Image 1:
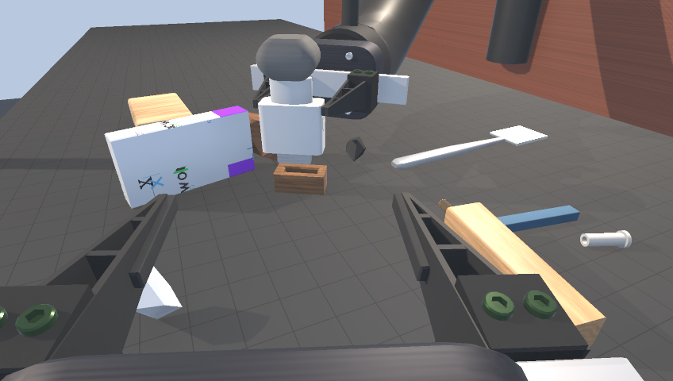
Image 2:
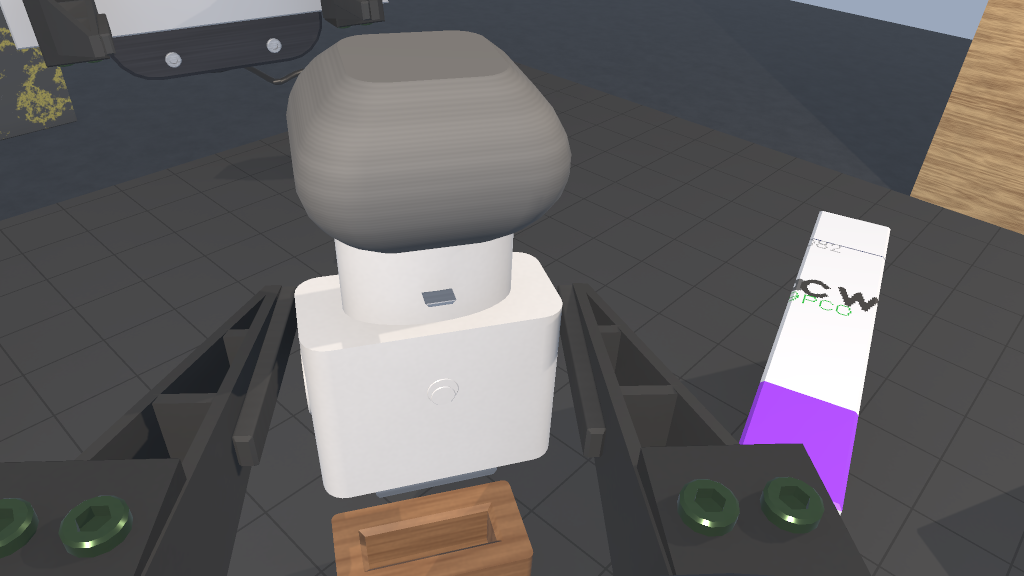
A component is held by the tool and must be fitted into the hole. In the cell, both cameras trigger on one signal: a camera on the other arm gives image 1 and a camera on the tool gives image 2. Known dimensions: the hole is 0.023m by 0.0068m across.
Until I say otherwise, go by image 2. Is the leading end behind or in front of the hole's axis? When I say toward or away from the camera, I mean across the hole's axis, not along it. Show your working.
Image 2: leading end at (434, 474), hole at (430, 535)
Image 1: leading end at (295, 161), hole at (300, 169)
Let g be the gap along the axis, d the offset away from image 2's camera, and s the offset to the right in image 2
s ≈ 1.1 mm
In image 2 it looks 10.4 mm out along the axis: 0.59 g + 0.81 d - 0.01 s = 10.4
In image 1 it looks 5.3 mm out along the axis: 0.9 g - 0.41 d + 0.17 s = 5.3
Solving: g = 8.7 mm, d = 6.5 mm
=> behind
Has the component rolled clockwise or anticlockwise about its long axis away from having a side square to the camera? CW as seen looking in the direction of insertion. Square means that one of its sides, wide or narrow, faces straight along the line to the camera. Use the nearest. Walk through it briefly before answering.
Across its leading end, its midline runs from (377, 486) to (489, 463)
Square to the camera, that would run from (376, 477) to (491, 470)
So it's rolled about 10° anticlockwise
=> anticlockwise
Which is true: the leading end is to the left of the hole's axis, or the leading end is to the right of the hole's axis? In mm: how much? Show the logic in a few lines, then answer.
Leading end at (434, 474), hole at (430, 535)
Gap along the axis ≈ 8.8 mm
Pushed straight in, it lands at (435, 505)
Its miss has a component of 5.9 px to the right
Scale that way ≈ 5.44 px/mm
Offset = 5.9 / 5.44 = 1.1 mm
=> right, 1.1 mm
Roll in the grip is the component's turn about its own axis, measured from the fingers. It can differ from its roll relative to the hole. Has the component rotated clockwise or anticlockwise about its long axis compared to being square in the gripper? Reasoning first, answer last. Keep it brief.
Across its leading end, its midline runs from (377, 486) to (489, 463)
Square in the fingers, that would run from (377, 475) to (491, 472)
So it's rolled about 13° anticlockwise
=> anticlockwise
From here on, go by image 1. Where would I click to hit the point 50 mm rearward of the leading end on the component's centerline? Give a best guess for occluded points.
(290, 84)
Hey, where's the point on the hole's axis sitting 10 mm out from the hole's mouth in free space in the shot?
(300, 156)
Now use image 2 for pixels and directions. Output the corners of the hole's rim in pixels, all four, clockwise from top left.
(364, 533), (487, 507), (497, 537), (369, 565)
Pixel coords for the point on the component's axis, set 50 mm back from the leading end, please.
(426, 240)
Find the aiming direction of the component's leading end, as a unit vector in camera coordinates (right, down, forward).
[-0.04, 0.81, 0.58]
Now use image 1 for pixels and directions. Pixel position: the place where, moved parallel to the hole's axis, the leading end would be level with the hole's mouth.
(295, 173)
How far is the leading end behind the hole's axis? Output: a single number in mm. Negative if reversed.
-5.7
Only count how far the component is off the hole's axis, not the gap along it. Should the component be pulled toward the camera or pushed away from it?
pushed
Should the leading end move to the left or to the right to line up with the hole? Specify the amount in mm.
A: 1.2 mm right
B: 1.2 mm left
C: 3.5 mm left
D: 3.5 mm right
D
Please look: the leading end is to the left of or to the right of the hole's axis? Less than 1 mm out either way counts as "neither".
left
